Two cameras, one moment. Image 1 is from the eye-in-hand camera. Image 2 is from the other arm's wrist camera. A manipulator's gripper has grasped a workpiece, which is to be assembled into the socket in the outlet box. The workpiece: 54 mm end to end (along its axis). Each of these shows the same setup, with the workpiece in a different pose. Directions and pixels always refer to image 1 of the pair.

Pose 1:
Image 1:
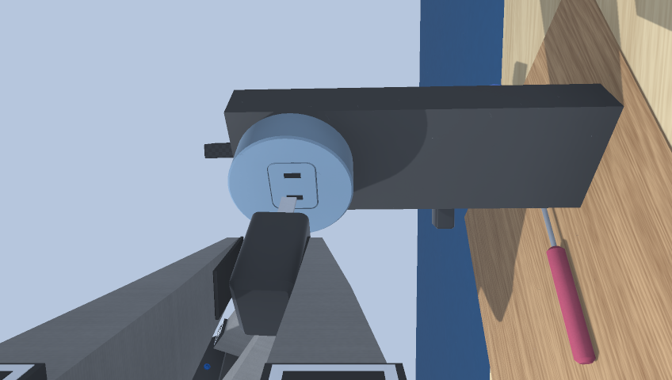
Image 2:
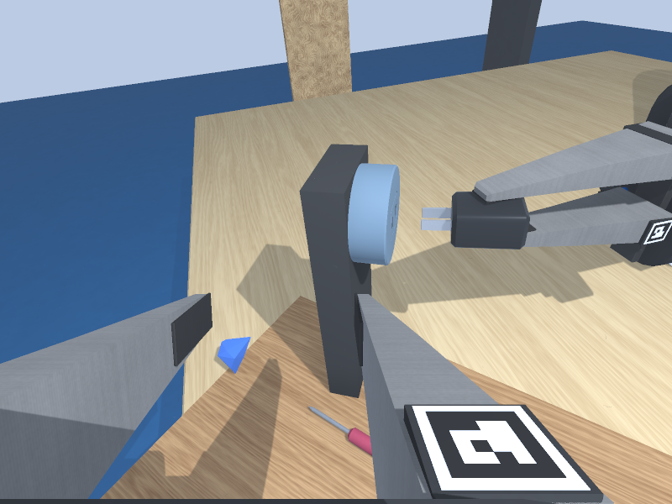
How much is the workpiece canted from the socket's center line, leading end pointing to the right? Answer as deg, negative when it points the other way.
+3
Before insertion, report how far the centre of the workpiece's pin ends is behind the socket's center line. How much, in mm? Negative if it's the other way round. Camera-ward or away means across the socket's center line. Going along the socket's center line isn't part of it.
0
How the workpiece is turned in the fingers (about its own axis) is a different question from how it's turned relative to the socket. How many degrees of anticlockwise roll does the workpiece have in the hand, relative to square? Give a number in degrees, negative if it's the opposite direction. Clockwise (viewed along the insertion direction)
+2
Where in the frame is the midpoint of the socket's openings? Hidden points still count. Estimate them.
(293, 186)
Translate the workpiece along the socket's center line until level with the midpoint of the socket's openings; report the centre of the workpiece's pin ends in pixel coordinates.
(294, 186)

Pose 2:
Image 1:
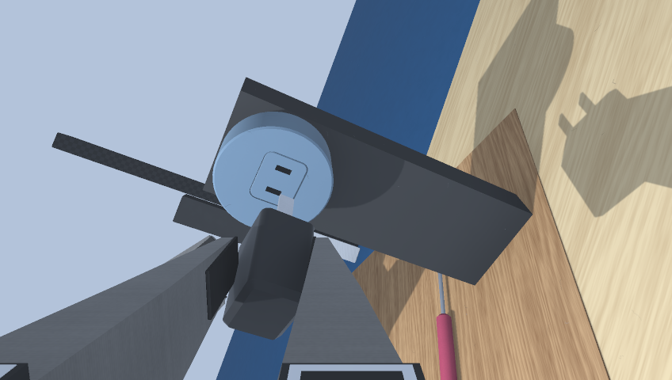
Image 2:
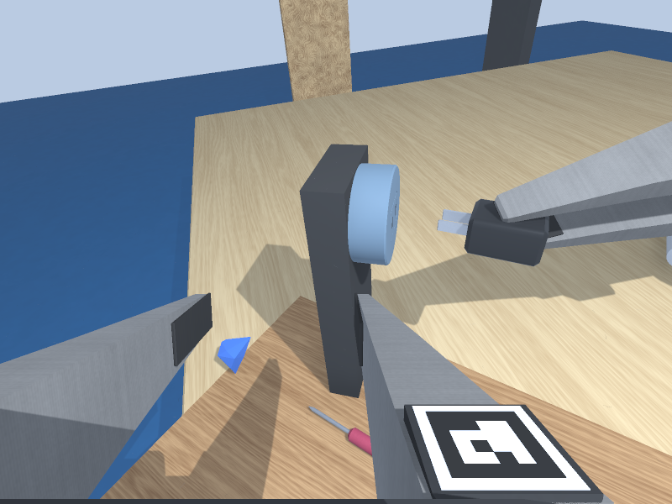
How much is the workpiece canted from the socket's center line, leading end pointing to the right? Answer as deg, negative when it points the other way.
+3
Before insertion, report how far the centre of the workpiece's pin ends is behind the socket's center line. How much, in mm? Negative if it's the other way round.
-2
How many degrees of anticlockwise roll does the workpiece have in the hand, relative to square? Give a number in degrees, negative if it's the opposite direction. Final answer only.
-29
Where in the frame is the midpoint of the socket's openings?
(278, 180)
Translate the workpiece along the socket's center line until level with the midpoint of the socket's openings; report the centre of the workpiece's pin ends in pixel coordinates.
(282, 177)

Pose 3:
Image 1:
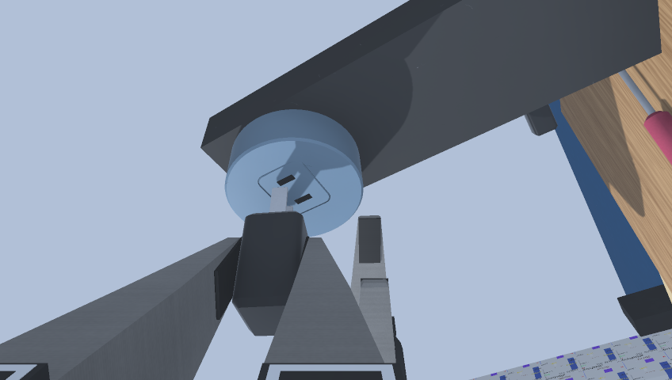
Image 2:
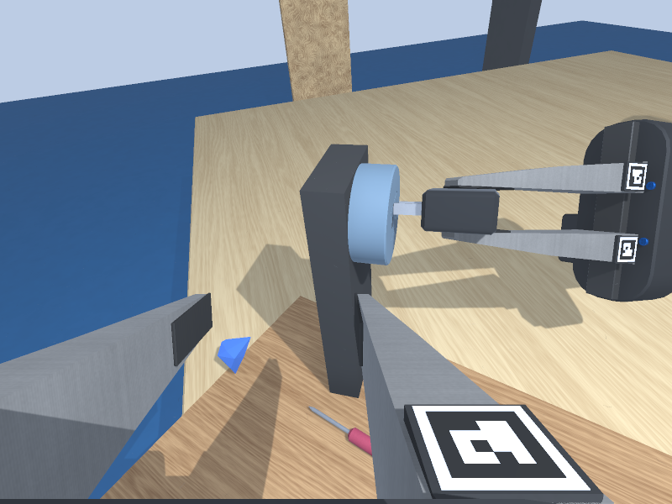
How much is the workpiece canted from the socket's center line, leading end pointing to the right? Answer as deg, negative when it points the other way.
+1
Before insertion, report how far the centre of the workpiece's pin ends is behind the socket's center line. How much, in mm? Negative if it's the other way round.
+4
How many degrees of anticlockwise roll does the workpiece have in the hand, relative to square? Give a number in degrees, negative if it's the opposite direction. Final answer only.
+5
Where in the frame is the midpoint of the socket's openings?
(294, 189)
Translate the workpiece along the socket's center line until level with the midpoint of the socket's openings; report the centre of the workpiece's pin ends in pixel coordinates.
(283, 195)

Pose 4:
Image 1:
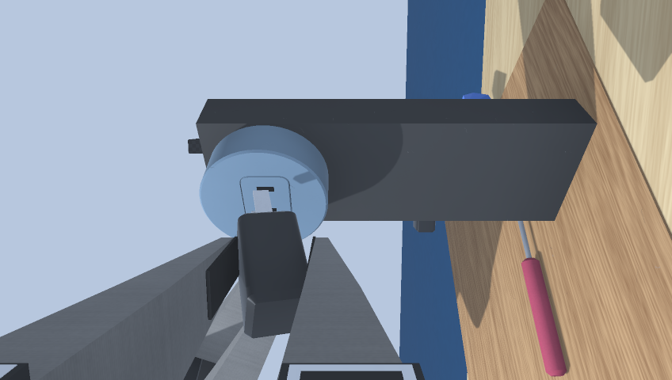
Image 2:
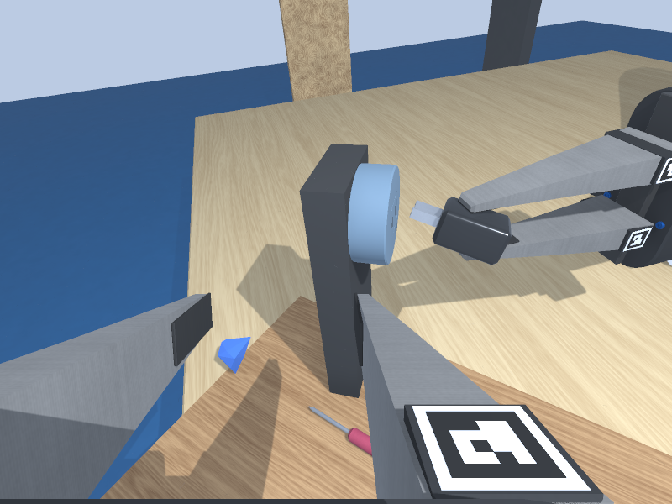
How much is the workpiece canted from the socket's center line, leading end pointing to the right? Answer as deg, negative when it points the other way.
-15
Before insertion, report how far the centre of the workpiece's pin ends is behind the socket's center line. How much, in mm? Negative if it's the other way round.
-8
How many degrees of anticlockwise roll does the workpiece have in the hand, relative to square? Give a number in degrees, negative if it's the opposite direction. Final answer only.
-11
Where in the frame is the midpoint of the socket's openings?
(266, 200)
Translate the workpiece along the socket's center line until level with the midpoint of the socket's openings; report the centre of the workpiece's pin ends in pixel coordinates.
(262, 186)

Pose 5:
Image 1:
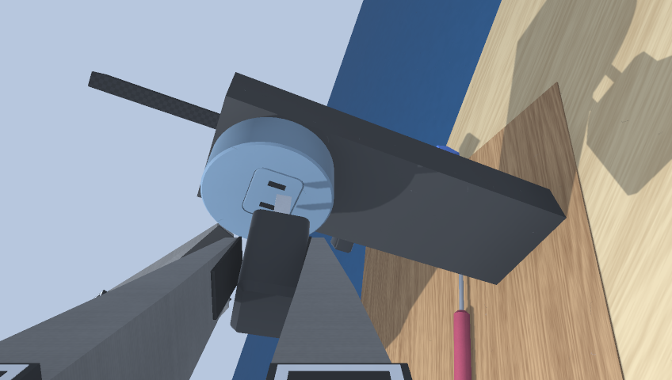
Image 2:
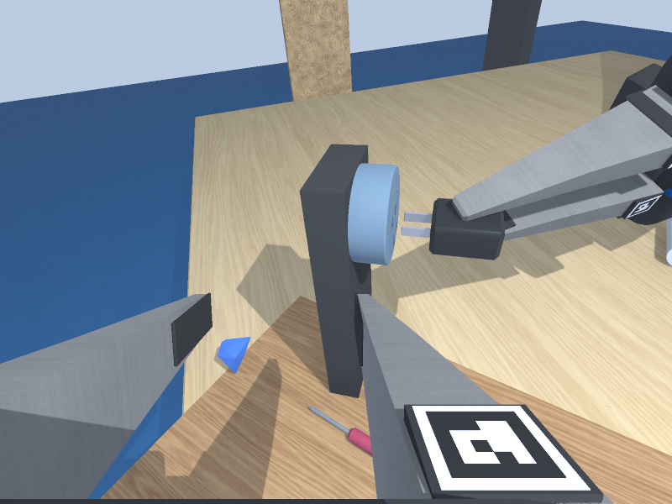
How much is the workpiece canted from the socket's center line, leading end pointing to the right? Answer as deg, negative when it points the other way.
0
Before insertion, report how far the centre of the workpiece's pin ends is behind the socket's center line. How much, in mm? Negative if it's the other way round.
+1
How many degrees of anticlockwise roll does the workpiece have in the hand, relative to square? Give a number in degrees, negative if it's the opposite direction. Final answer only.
-15
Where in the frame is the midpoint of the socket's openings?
(272, 196)
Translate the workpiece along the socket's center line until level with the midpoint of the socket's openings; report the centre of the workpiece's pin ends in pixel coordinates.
(282, 199)
